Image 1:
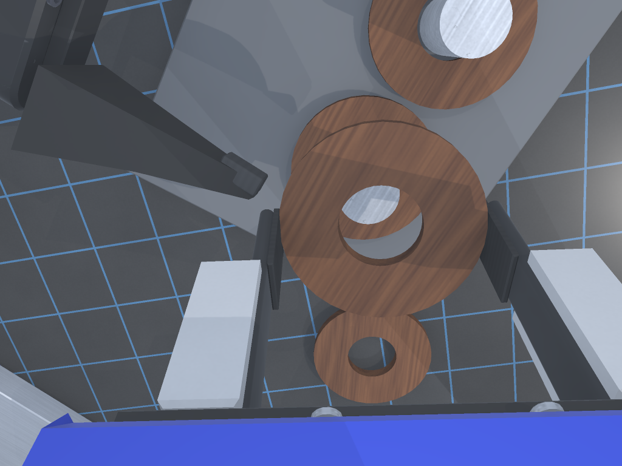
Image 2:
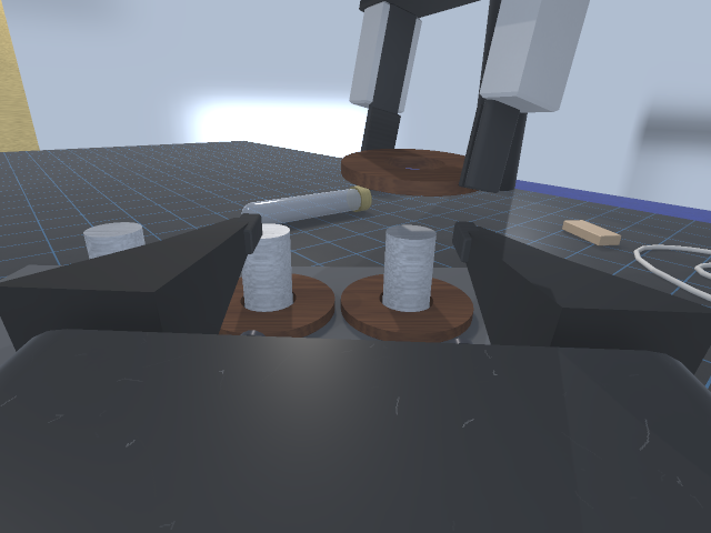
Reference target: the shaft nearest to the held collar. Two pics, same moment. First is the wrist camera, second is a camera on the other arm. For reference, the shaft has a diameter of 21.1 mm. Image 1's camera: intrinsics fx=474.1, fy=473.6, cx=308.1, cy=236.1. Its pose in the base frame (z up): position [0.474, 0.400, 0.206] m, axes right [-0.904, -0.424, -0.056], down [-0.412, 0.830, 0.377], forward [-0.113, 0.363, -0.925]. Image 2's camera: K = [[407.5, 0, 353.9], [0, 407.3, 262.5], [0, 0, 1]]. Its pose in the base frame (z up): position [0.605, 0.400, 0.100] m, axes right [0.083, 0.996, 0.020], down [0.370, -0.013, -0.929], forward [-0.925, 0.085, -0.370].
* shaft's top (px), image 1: (368, 195)
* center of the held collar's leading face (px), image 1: (380, 221)
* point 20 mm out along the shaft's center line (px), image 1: (372, 214)
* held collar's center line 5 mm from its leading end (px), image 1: (380, 226)
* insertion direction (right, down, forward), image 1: [0.06, -0.38, 0.92]
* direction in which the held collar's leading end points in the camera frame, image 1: [0.13, -0.35, 0.93]
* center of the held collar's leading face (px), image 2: (413, 175)
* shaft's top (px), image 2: (411, 231)
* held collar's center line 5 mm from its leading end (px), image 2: (414, 162)
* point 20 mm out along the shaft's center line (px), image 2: (414, 184)
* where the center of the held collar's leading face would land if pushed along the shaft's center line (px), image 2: (409, 230)
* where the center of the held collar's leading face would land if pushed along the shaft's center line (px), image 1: (374, 197)
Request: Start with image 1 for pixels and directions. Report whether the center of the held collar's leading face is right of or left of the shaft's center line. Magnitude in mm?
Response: right, 1.7 mm
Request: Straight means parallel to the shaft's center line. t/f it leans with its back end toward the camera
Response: true
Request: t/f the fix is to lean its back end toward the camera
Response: false
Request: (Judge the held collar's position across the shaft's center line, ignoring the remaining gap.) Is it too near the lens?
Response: No
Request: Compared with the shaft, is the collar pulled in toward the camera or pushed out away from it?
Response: Pushed out
